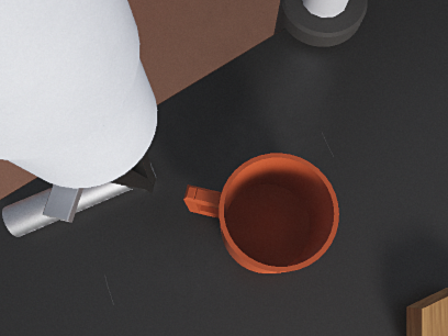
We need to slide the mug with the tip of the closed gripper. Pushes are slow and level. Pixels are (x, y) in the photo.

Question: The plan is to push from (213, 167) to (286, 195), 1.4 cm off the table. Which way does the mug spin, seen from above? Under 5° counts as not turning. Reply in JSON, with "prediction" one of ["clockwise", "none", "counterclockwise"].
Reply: {"prediction": "clockwise"}
